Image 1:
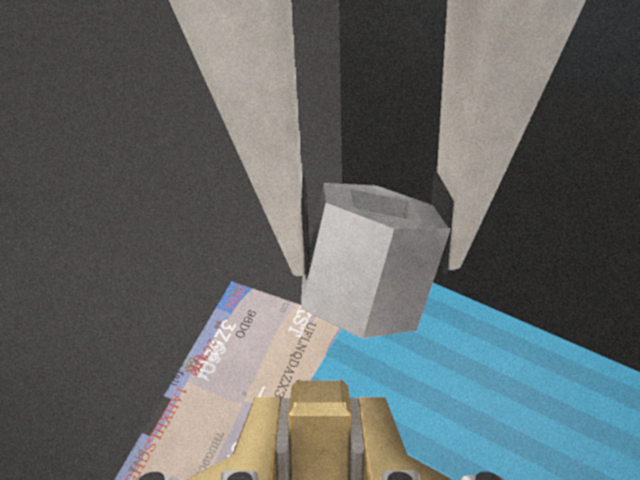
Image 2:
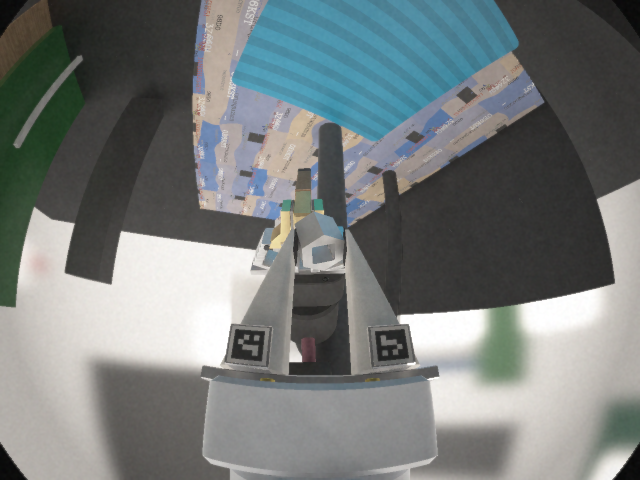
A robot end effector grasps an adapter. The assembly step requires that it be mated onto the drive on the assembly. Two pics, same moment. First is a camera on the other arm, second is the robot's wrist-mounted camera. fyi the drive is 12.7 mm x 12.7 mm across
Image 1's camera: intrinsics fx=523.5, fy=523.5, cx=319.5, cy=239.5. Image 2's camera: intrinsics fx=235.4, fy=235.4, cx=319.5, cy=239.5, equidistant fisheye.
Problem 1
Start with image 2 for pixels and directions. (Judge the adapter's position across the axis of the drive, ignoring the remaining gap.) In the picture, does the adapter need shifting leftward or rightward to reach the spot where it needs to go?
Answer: It needs shifting leftward.
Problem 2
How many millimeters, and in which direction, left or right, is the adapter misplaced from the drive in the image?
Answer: 7.7 mm, right
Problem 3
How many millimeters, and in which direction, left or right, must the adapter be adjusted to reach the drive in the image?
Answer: 7.7 mm, left
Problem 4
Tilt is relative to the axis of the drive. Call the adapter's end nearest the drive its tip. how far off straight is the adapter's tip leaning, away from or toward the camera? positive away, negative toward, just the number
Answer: -7°
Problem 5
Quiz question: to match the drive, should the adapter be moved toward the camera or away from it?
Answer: Away from it
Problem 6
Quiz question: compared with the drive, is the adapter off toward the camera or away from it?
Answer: Toward it
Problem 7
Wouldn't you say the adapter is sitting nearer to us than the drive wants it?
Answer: Yes
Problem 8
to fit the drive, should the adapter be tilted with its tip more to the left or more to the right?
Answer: right
